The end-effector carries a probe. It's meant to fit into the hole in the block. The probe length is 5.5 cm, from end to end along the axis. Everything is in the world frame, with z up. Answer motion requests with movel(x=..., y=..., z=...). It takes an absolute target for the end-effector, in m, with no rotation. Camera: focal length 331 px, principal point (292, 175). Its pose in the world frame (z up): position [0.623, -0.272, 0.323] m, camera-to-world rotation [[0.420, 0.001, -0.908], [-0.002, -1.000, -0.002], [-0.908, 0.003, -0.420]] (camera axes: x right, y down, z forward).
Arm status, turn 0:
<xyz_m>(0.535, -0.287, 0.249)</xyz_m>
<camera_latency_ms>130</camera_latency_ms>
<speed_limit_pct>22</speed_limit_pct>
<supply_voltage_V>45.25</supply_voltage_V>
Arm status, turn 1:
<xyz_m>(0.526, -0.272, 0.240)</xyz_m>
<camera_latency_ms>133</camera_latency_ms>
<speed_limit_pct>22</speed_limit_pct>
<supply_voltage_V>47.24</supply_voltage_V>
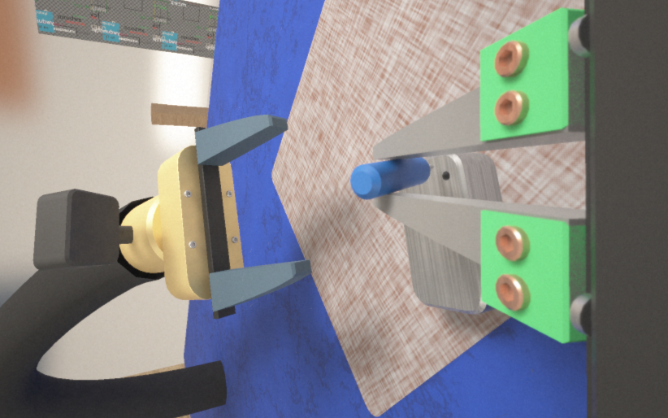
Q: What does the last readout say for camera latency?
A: 133 ms

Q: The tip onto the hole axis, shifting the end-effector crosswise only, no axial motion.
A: movel(x=0.529, y=-0.276, z=0.240)

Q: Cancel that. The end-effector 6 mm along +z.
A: movel(x=0.526, y=-0.272, z=0.246)

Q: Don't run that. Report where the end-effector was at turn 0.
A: (0.535, -0.287, 0.249)
